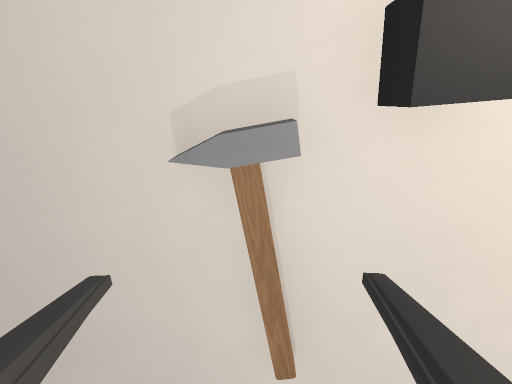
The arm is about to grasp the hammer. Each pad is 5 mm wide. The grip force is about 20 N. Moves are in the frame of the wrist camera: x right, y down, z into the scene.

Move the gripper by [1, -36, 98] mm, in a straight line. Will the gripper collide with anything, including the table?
No

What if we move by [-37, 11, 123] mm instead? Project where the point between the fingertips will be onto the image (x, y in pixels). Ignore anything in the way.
[205, 242]

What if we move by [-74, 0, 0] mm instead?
[51, 278]

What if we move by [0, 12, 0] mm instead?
[235, 309]

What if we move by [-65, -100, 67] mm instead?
[146, 93]

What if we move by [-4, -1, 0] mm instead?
[224, 275]

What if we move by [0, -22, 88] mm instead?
[245, 208]

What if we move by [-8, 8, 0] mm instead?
[215, 297]

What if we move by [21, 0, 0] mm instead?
[289, 278]
